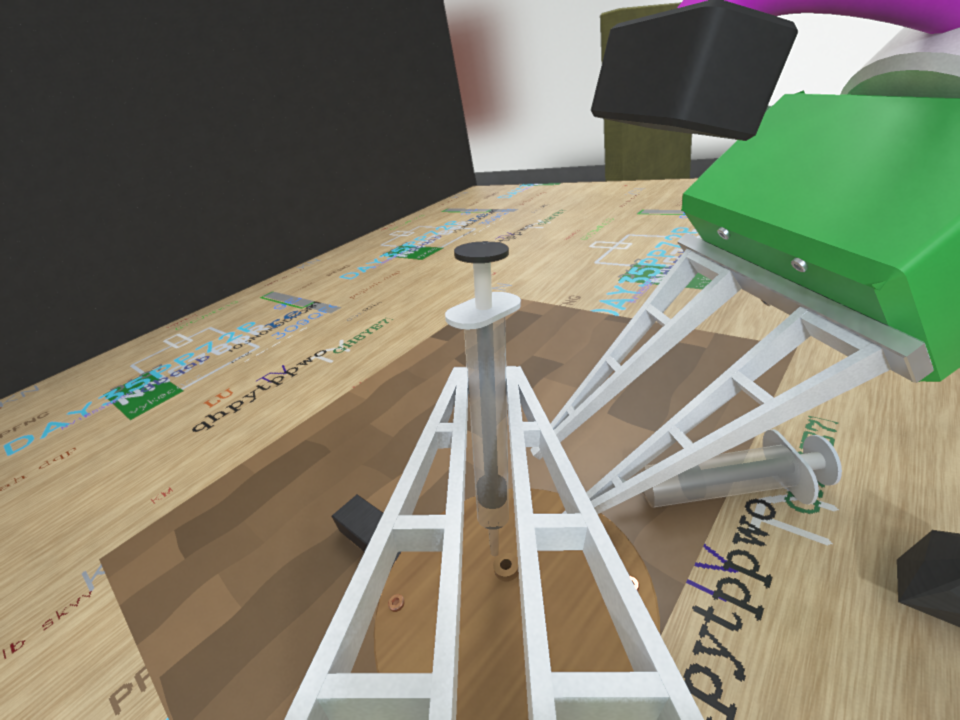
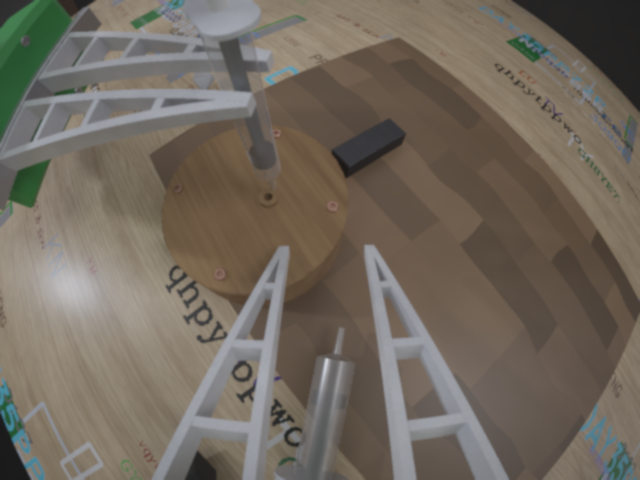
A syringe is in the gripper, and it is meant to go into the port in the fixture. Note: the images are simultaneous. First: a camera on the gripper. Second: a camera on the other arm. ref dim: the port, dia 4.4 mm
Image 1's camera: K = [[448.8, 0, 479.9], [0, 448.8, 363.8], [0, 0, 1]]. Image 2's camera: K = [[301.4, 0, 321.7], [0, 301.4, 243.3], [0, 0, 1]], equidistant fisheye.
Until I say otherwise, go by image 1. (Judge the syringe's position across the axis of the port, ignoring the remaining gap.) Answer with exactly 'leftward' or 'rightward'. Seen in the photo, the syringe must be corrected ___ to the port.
rightward
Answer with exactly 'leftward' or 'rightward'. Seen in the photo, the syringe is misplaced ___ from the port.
leftward
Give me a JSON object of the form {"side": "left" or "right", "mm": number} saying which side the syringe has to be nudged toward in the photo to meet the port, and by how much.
{"side": "right", "mm": 2.9}
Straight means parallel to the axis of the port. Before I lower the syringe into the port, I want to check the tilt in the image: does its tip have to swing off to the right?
Yes
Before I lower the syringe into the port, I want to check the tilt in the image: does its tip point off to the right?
No
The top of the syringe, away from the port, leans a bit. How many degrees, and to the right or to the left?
8.2° to the right
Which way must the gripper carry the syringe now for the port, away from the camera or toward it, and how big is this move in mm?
Toward the camera, 2.8 mm.
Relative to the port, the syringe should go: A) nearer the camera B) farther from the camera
A
